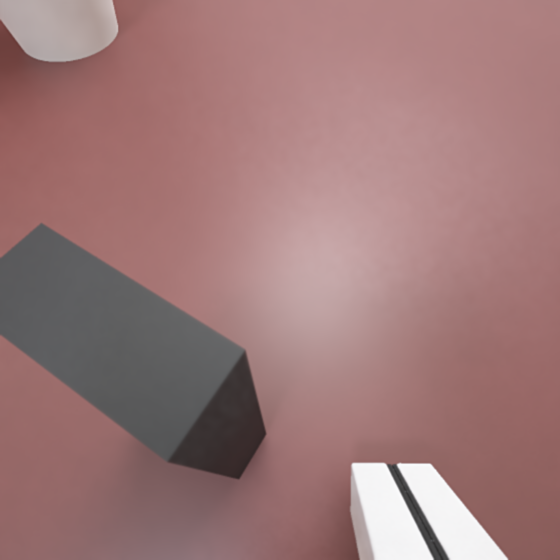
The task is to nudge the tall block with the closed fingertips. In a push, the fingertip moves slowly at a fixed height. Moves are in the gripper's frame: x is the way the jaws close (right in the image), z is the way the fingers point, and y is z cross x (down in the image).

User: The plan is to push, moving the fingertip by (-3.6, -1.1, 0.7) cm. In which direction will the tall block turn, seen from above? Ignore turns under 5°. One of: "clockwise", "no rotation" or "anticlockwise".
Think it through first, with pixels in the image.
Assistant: The push goes from (390, 489) to (247, 433).
In the image, it goes mostly left.
The center of mass is at (173, 393). Projected to the push's height, it's at (194, 413).
The push's line passes through the center of mass.
Pushing left, through the center of mass, slides it with almost no turn.
Answer: no rotation

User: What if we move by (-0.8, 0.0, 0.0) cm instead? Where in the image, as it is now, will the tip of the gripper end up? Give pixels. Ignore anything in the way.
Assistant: (359, 488)
